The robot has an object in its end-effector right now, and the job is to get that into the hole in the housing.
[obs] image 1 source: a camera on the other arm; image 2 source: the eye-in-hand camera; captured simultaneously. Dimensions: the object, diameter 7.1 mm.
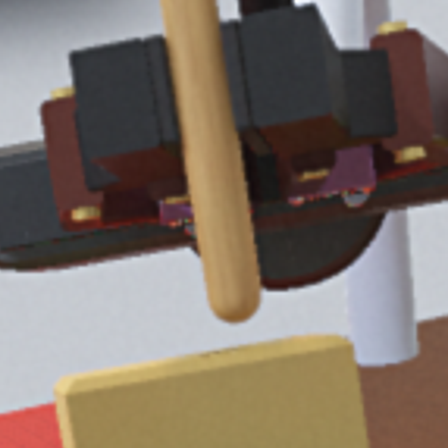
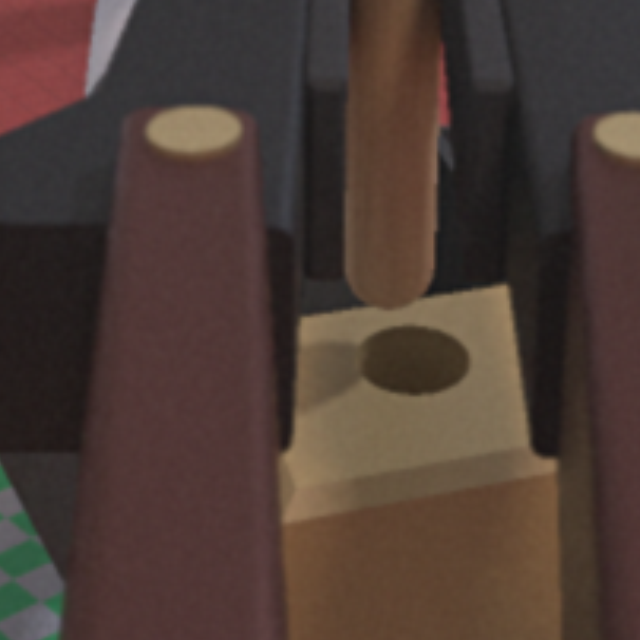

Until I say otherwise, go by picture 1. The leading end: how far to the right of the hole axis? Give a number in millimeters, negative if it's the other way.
1.6
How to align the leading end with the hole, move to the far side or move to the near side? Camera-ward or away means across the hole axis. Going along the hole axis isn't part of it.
far side
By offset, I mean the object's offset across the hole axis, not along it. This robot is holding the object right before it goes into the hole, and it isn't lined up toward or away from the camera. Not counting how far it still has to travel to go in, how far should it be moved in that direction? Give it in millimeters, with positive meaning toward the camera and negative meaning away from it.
-3.0 mm
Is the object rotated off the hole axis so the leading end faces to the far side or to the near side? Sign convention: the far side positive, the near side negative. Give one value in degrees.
0
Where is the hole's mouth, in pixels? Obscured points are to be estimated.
(230, 350)
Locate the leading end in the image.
(238, 323)
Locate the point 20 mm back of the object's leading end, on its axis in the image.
(213, 163)
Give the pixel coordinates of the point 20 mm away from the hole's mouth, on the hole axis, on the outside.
(205, 194)
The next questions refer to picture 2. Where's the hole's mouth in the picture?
(412, 359)
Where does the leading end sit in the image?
(388, 301)
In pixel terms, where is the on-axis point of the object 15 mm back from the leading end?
(392, 133)
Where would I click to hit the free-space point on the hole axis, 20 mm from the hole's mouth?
(419, 132)
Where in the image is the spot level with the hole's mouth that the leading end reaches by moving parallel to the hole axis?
(387, 337)
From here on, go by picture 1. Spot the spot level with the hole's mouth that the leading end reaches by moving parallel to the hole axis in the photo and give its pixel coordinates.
(242, 349)
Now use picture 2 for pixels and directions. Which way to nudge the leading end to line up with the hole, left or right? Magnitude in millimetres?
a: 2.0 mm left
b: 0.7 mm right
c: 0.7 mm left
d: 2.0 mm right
d
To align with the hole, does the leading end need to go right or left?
right
